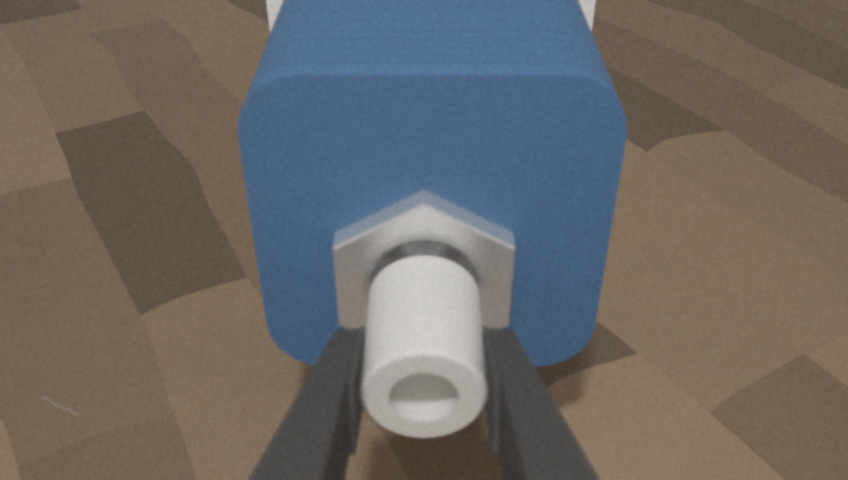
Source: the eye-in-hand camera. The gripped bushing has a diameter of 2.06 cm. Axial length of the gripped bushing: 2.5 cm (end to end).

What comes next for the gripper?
It's lined up and straight, so push it straight in.
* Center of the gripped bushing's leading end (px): (424, 299)
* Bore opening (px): (424, 289)
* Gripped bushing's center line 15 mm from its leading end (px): (424, 356)
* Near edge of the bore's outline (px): (424, 245)
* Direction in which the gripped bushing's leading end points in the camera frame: [0.00, -0.59, 0.81]
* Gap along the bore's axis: 3.2 mm
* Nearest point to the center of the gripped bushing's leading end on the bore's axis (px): (423, 300)
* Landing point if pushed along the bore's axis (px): (424, 288)
